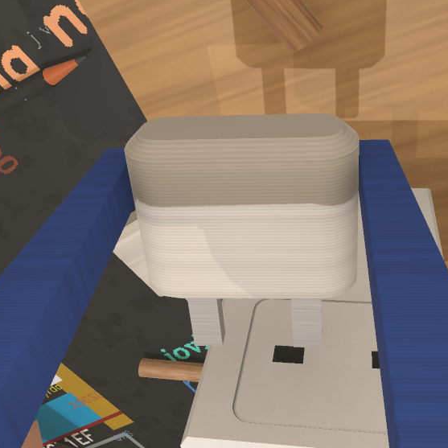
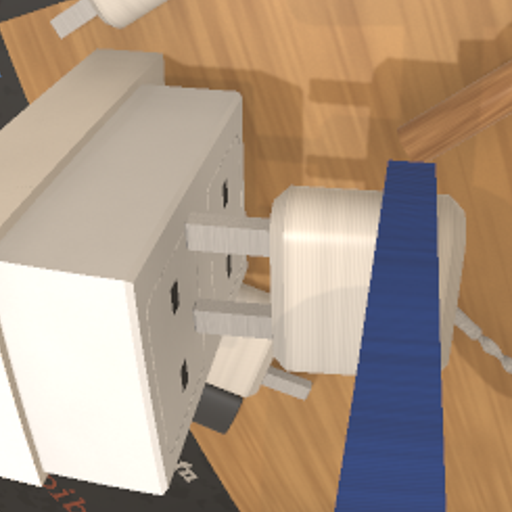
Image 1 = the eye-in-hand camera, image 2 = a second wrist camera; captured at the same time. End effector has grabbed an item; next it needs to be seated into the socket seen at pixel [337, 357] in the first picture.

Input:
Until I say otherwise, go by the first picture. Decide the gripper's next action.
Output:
Swing the item's back end 3° toward the viewer, pivoting on its tip. Turn it 4° clockwise, as seen from its back end. Move the item 17 mm to the right and 3 mm toward the viewer. Then guide it straight in.
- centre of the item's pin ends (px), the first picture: [258, 341]
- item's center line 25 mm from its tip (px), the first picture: [250, 251]
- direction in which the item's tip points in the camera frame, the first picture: [0.05, 0.90, 0.44]
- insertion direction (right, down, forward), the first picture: [0.08, 0.87, 0.49]
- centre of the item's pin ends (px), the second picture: [190, 274]
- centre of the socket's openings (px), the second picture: [179, 338]
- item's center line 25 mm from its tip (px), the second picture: [313, 284]
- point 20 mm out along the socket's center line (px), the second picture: [270, 349]
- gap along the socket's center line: 4 mm
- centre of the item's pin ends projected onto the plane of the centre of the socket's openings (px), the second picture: [171, 272]
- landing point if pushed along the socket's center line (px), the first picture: [260, 353]
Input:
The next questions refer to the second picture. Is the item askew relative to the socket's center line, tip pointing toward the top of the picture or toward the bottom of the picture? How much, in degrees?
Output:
1° down
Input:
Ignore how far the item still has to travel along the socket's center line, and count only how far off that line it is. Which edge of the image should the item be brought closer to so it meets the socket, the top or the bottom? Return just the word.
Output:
bottom
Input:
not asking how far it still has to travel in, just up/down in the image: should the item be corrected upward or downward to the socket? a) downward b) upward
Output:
a
